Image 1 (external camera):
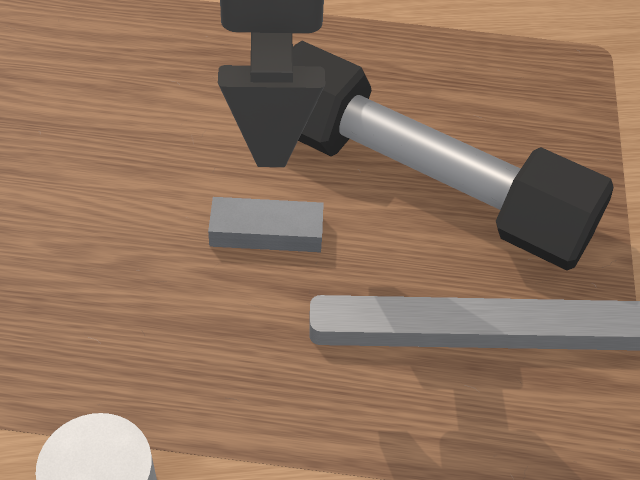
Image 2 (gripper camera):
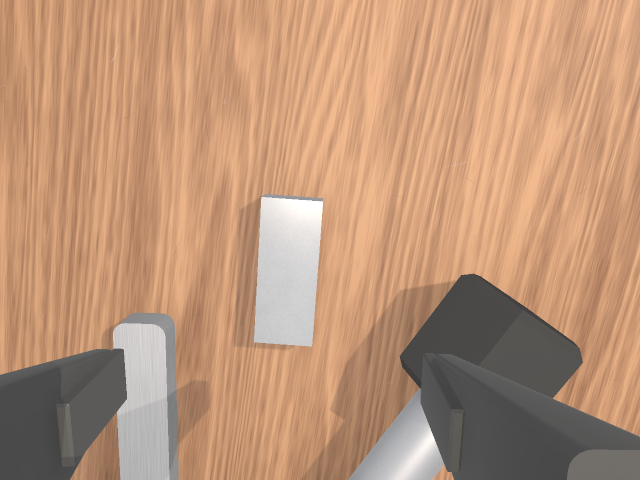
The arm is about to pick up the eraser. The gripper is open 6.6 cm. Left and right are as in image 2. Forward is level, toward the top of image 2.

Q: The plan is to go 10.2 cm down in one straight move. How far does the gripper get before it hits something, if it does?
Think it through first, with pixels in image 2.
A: Path of the gripper's tip: (273, 375) to (297, 265)
Height above the table: 9.1 cm to -1.1 cm
After 9.2 cm, a finger hits the table at (379, 285).
Answer: About 9.2 cm
